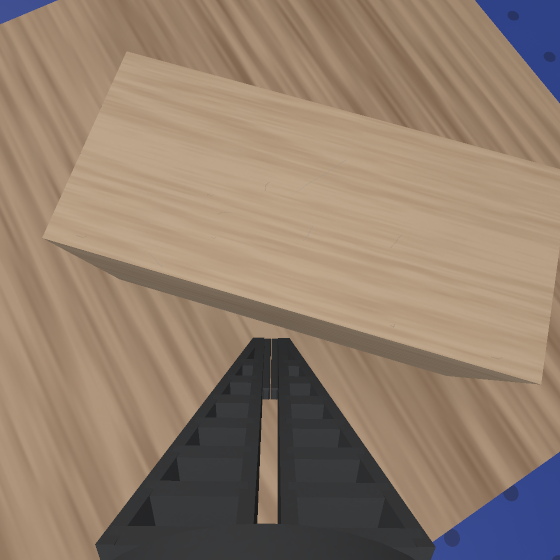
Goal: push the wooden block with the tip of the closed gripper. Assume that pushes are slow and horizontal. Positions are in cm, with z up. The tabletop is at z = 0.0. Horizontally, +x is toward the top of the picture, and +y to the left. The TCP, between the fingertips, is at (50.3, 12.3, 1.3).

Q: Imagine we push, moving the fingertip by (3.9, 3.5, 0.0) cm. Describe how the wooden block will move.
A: It slides, and turns clockwise by about 15° (seen from above).

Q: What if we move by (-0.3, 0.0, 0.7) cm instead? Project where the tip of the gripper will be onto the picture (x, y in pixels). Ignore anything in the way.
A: (271, 352)

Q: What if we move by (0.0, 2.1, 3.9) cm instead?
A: (190, 336)

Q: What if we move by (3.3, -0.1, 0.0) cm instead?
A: (274, 254)
